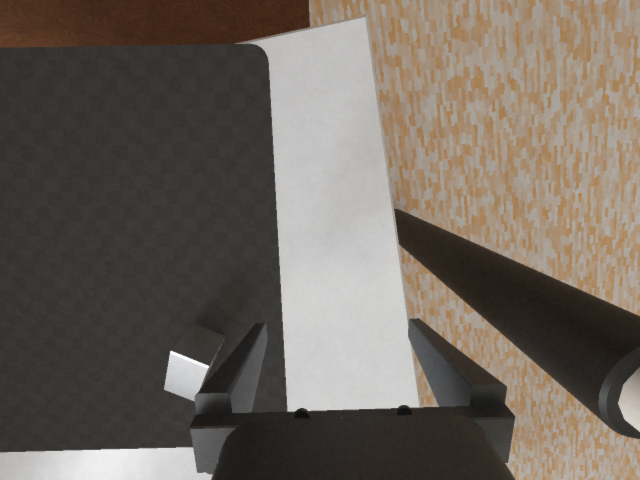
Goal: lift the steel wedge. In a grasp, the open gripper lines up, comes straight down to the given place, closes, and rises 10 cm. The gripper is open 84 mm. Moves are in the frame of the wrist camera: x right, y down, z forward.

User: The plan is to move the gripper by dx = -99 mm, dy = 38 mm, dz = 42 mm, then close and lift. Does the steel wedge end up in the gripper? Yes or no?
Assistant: Yes

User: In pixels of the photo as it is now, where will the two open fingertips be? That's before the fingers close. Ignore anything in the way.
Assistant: [143, 365] and [256, 362]
